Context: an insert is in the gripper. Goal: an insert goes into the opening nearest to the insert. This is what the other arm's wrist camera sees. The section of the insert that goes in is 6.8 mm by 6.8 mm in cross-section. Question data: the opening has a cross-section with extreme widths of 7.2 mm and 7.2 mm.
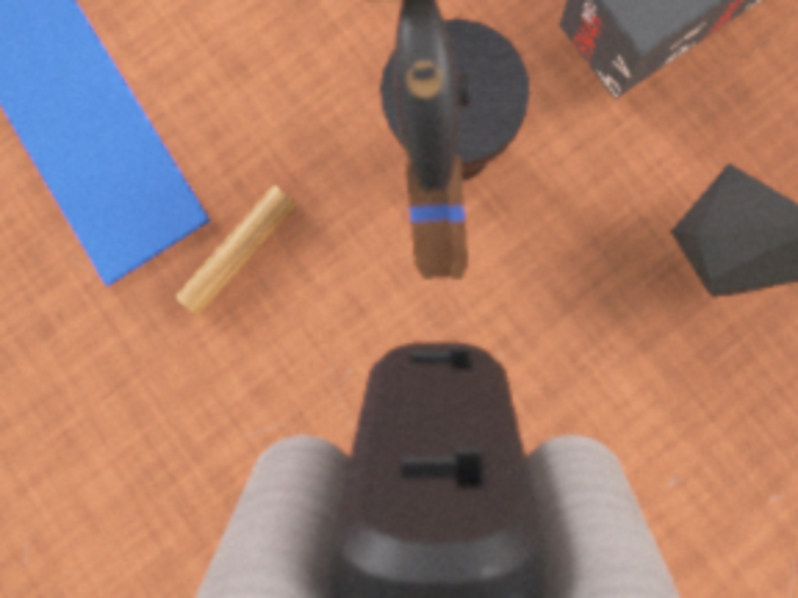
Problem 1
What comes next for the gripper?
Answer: Swing the insert's back end 5 degrees to the right, pivoting on its tip. Shift the insert 4.1 mm toward the viewer. Then push it straight in.
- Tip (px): (442, 275)
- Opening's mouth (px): (441, 357)
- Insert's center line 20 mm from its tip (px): (429, 119)
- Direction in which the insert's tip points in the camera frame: [0.08, 0.98, 0.18]
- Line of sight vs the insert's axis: 76 degrees
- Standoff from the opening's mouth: 9.5 mm
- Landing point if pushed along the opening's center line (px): (442, 347)
